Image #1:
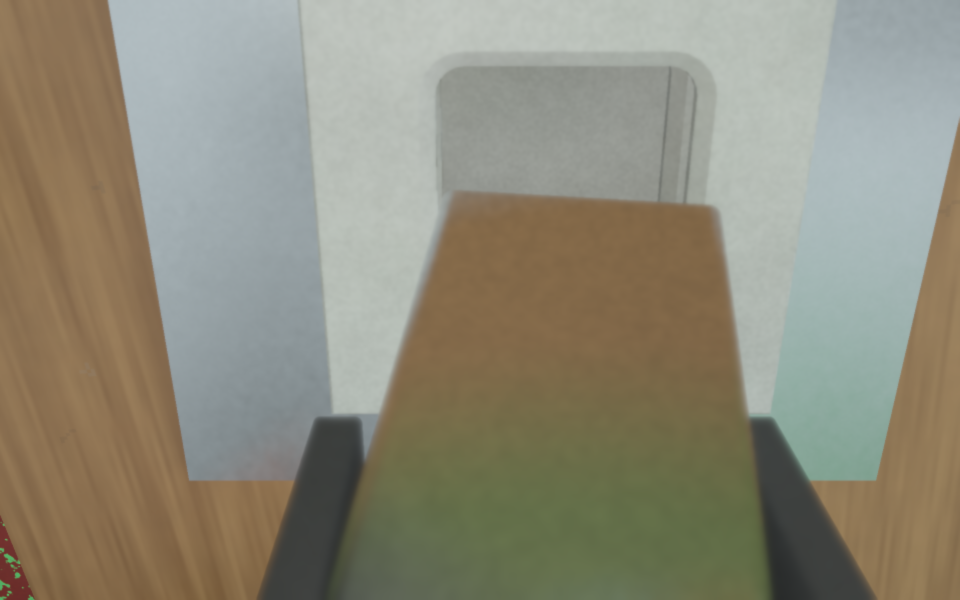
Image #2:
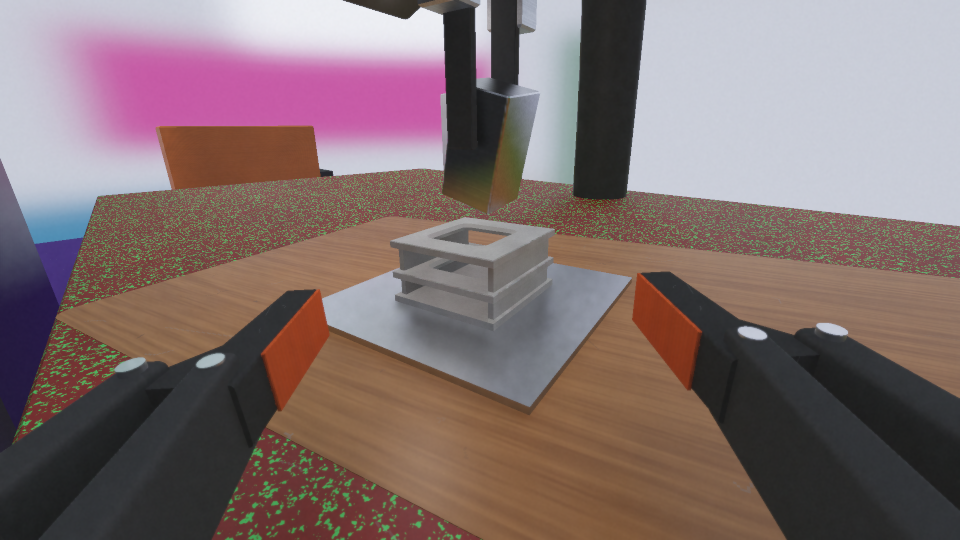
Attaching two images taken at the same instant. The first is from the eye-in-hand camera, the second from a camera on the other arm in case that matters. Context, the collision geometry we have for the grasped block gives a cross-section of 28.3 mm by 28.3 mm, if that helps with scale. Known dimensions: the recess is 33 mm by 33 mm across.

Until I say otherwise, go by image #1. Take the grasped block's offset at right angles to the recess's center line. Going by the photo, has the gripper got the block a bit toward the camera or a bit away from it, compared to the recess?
A bit away from the camera, 5.2 mm.
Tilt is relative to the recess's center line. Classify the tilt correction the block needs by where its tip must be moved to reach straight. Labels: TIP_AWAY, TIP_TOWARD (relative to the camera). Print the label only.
TIP_AWAY
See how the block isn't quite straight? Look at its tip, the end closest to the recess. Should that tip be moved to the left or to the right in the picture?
Left
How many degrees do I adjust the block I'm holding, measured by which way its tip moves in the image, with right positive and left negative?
-11.6°
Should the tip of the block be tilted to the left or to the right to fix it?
The tip should be tilted to the left.
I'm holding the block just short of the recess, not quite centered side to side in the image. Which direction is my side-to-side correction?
Rightward.
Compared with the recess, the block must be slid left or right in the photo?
Right
